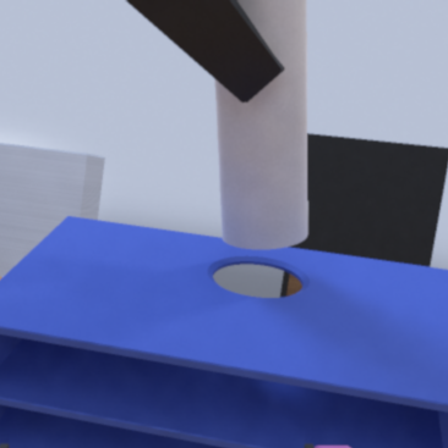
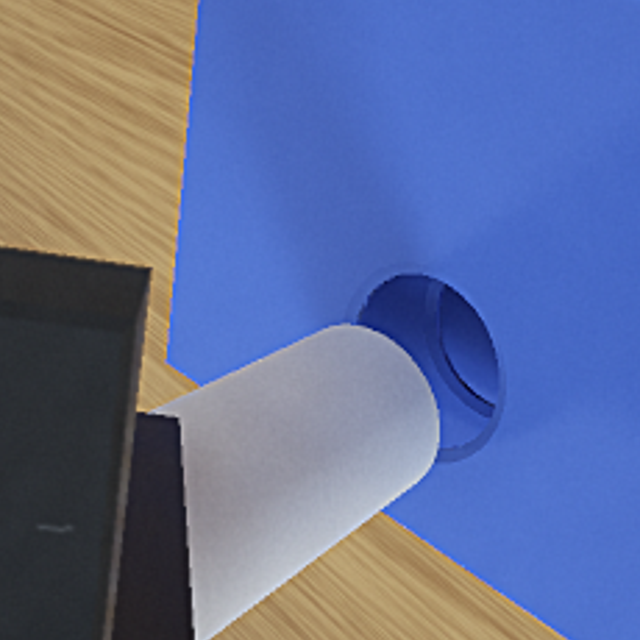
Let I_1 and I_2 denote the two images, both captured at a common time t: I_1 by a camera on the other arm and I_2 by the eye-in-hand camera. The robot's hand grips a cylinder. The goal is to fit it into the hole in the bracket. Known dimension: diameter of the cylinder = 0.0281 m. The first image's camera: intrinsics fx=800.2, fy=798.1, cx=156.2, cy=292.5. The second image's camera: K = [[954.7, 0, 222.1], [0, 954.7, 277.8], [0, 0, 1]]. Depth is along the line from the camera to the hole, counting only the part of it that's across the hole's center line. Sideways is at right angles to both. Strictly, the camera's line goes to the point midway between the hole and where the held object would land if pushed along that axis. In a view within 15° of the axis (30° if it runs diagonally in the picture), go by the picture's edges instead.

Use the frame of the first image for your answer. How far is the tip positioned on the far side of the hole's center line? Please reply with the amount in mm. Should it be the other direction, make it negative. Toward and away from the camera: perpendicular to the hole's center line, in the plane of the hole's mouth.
4.9
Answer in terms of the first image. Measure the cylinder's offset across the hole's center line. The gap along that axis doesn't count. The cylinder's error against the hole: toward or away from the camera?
Away
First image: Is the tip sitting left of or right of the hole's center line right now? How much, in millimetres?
right, 0.4 mm
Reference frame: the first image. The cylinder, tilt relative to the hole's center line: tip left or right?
right
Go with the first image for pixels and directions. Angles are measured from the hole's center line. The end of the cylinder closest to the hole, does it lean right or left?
It leans right.
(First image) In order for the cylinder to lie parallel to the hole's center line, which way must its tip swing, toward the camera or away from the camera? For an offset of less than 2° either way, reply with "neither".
neither
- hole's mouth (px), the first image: (258, 275)
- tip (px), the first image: (264, 235)
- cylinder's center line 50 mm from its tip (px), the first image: (260, 81)
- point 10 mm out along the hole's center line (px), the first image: (261, 247)
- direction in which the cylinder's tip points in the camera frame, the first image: [0.08, 0.92, 0.38]
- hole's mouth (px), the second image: (417, 363)
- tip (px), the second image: (361, 409)
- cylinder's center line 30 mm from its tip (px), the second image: (238, 483)
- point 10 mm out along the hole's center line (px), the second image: (377, 378)
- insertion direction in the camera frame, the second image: [0.76, -0.18, 0.63]
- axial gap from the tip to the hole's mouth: 12.7 mm
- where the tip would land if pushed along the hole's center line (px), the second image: (411, 389)
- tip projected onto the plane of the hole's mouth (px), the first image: (260, 270)
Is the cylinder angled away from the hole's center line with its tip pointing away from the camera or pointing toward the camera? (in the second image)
away
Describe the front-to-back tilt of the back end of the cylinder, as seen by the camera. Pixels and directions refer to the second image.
Leaning toward the camera
